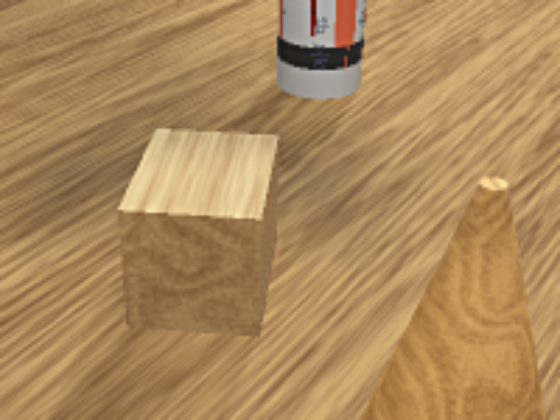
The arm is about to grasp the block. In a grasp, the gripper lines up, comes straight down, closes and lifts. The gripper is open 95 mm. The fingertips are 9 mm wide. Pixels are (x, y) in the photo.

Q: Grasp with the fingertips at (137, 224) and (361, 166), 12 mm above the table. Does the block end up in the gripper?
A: No.
